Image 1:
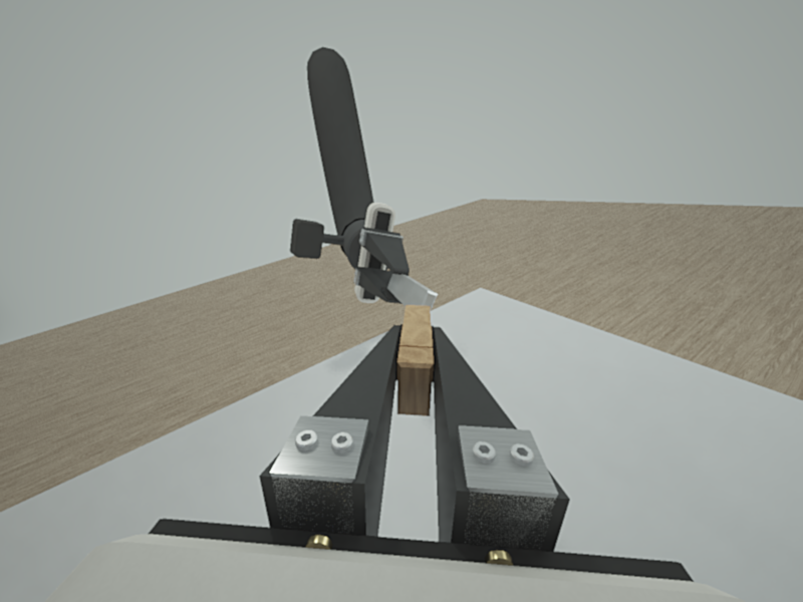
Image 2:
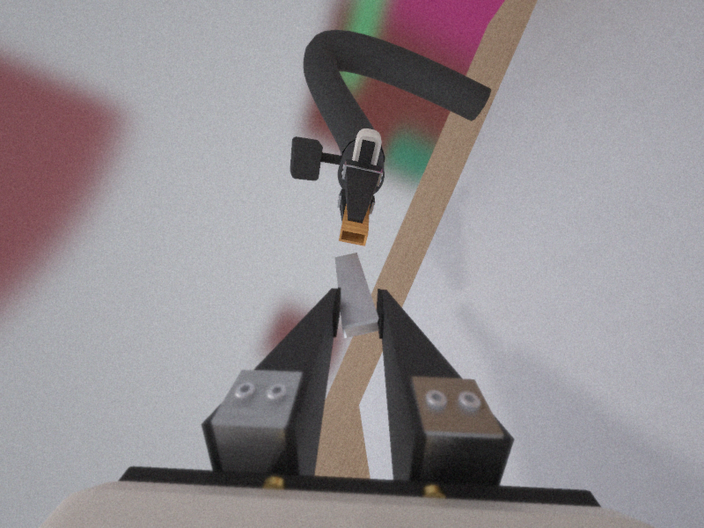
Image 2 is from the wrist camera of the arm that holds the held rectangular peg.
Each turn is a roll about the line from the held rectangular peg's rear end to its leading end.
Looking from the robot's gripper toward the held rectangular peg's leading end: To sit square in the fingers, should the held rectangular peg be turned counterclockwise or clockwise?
clockwise
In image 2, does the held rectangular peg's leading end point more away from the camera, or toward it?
away
